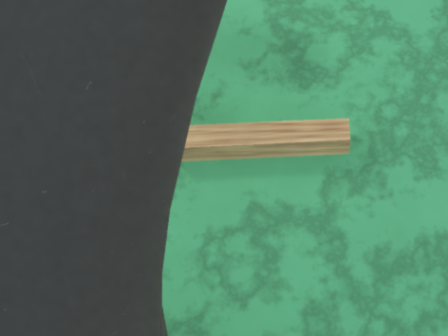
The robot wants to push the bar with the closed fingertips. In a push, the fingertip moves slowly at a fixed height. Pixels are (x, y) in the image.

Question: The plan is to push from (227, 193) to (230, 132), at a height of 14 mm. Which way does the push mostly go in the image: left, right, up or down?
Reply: up

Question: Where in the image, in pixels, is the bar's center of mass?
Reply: (262, 140)

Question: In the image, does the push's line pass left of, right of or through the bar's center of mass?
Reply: Left of it

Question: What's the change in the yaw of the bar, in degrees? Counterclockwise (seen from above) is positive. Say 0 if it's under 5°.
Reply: -22
